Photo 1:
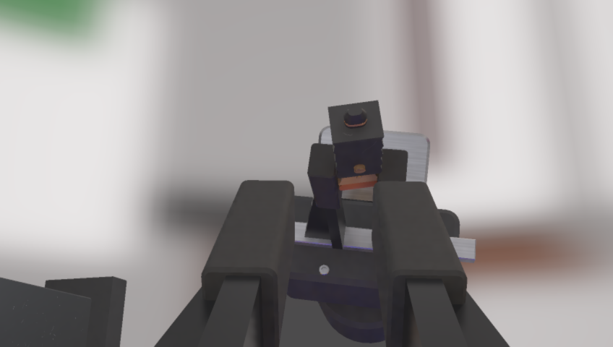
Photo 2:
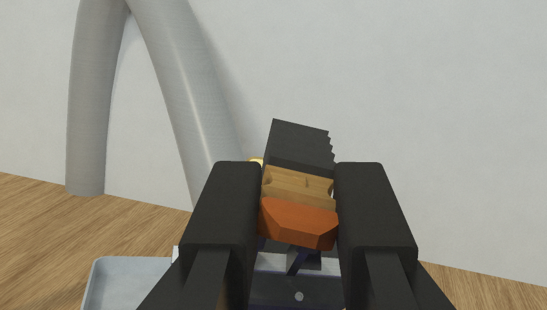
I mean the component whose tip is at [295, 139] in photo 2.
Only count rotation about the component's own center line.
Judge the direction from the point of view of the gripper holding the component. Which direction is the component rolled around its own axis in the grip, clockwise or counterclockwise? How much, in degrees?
13° clockwise
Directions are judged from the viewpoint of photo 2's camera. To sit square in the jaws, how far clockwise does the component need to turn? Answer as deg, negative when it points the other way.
-13
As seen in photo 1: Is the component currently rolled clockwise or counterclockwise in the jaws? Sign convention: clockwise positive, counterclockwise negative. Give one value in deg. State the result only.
-13
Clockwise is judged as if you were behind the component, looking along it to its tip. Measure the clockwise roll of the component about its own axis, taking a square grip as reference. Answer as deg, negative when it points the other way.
+13
